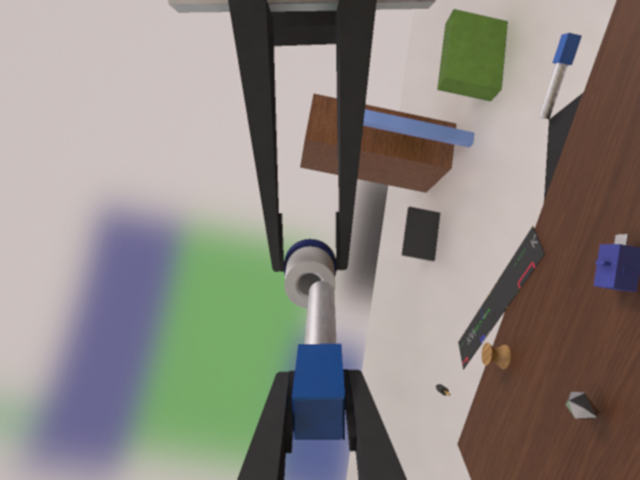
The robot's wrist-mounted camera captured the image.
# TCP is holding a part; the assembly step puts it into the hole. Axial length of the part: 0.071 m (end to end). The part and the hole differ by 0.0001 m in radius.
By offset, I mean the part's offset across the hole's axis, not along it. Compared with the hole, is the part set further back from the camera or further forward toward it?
Further forward
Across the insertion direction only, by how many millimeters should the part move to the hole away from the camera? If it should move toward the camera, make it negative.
+1.9 mm
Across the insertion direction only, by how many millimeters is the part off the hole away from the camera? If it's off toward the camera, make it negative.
-1.9 mm
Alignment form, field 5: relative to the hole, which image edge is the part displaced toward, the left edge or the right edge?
Right edge
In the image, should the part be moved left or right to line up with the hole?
Left
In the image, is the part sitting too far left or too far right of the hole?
Right
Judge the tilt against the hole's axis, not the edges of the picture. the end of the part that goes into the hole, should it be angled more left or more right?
left
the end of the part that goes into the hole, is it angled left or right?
right
